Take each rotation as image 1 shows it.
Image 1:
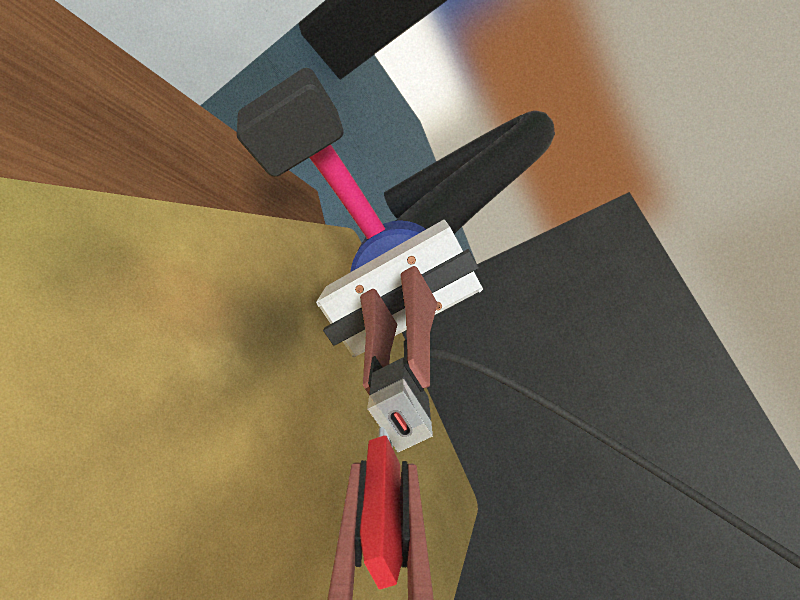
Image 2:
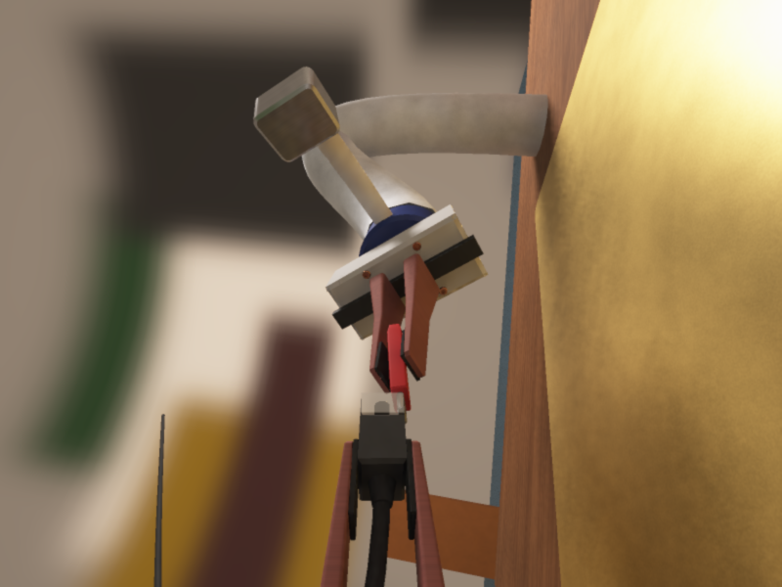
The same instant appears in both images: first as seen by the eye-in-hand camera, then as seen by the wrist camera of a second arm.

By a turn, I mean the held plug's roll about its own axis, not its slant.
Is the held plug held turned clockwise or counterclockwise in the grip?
Counterclockwise
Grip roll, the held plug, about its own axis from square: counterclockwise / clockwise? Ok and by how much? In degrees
Counterclockwise, 23 degrees
